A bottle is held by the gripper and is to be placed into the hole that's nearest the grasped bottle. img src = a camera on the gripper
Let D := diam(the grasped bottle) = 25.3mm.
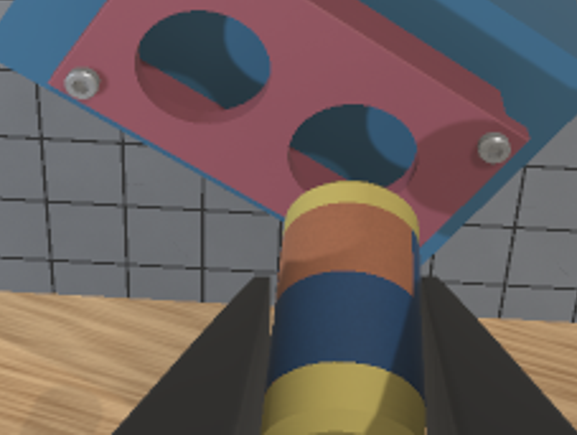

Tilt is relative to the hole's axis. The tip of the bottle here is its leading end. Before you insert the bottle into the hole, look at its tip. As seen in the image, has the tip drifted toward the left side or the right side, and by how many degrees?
The right side, 2 degrees
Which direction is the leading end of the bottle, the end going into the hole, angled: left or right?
right
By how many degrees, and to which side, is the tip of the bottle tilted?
2° to the right
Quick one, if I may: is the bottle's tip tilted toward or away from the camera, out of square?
Toward
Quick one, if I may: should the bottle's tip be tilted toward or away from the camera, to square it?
Away
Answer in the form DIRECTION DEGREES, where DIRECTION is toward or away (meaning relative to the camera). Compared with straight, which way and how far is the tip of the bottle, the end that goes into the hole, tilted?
toward 7
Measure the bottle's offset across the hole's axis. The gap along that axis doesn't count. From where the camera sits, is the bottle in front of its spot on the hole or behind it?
in front
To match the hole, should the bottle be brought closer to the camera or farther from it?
Farther
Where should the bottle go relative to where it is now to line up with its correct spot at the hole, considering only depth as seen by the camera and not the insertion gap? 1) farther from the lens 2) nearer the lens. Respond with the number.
1
